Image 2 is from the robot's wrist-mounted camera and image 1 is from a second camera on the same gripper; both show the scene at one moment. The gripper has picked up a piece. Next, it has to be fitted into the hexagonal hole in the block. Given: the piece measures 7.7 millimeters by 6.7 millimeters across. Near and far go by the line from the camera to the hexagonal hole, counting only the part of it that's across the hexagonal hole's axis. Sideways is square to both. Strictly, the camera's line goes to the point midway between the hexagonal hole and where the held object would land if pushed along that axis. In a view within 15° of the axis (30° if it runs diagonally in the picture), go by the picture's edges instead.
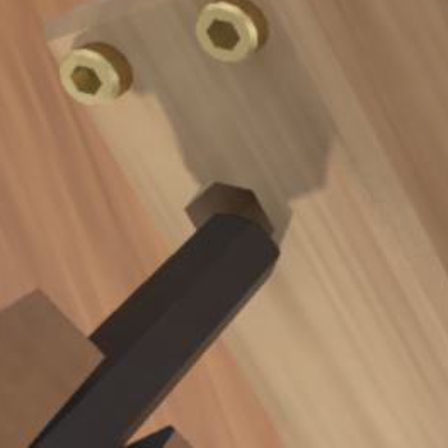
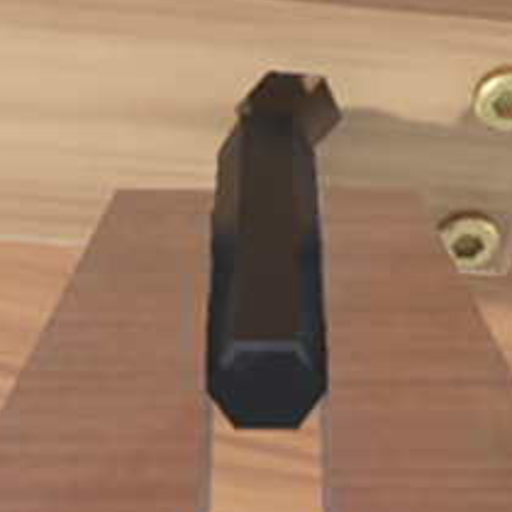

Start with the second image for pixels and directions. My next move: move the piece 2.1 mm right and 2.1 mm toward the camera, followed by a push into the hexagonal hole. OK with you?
No. Tilt the piece's rear end 3° right and 9° away from the camera, pivoting on its tip. Roll it 8° clockwise, as seen from its rear end. Then make that move, and slide it straight in.
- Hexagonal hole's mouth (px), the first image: [229, 219]
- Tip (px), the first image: [247, 240]
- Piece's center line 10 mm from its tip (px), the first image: [139, 355]
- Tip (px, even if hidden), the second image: [266, 149]
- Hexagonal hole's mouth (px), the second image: [288, 113]
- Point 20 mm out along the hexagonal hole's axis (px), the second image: [310, 276]
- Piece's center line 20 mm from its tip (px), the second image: [266, 281]
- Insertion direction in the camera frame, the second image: [-0.06, -0.65, 0.76]
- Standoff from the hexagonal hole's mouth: 1.6 mm
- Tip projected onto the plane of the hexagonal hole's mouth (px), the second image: [265, 138]
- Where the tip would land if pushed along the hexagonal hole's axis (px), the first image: [259, 227]
